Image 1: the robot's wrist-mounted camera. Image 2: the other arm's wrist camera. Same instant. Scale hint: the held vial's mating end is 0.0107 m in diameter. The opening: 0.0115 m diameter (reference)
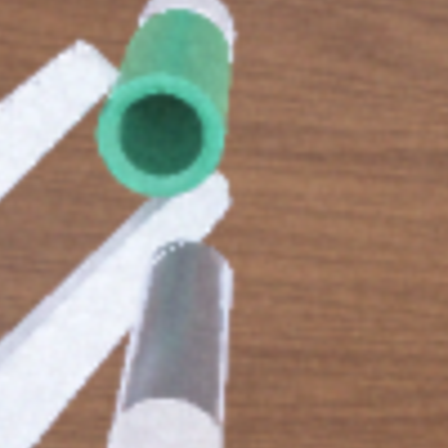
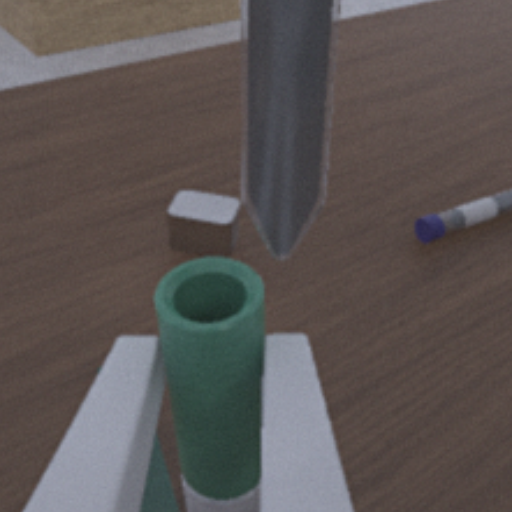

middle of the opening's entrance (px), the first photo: (160, 138)
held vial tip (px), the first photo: (191, 246)
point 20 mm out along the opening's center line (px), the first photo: (148, 188)
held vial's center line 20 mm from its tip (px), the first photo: (181, 320)
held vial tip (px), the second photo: (281, 254)
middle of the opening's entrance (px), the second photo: (209, 290)
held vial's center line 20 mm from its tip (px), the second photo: (286, 128)
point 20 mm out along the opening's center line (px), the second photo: (199, 179)
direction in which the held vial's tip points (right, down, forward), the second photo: [-0.02, 0.80, 0.60]
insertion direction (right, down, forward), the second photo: [0.02, 0.83, 0.56]
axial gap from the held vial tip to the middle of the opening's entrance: 10.5 mm
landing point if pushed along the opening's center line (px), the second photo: (282, 310)
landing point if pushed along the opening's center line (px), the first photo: (195, 217)
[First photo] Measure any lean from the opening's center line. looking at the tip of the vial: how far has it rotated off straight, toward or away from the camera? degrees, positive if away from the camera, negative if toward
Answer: -3.0°
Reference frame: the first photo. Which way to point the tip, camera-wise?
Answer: Away from the camera.
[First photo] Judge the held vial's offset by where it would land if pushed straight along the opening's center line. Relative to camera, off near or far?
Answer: Far
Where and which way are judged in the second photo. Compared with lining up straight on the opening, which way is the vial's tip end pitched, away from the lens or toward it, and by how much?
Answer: Away from the lens, 2.3°
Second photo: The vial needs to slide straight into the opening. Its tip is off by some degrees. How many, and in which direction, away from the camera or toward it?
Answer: 2.3 degrees, away from the camera.
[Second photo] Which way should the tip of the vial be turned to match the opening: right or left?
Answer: Right
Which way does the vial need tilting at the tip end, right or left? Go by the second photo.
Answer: Right
